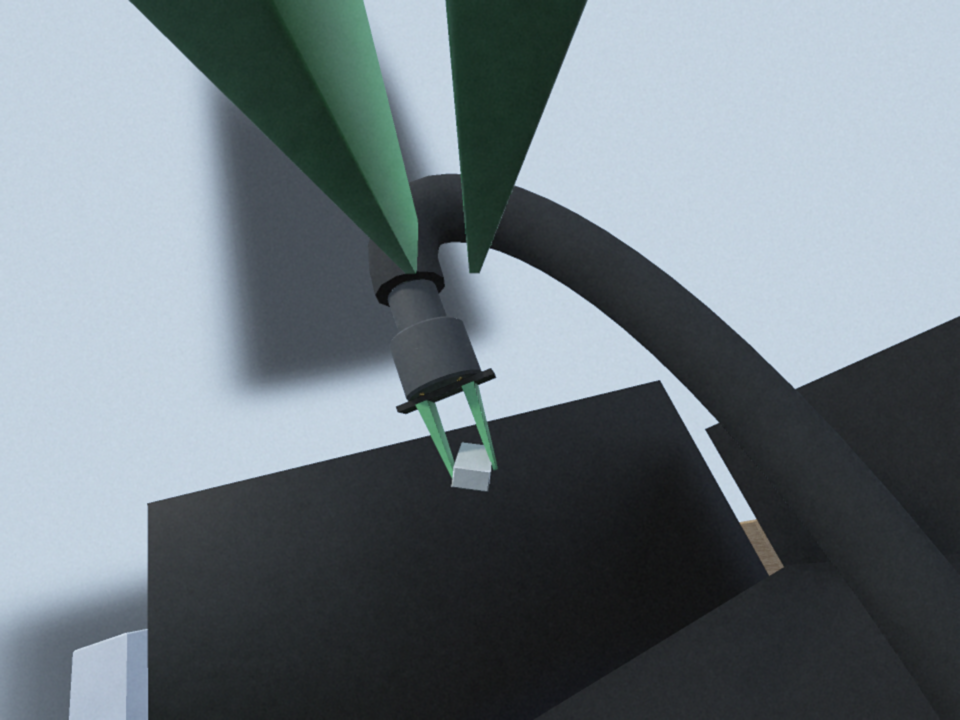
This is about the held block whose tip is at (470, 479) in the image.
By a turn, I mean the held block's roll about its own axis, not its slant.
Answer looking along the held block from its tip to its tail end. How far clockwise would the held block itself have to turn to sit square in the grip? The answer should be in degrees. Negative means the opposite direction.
-29
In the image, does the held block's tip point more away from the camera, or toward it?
Toward
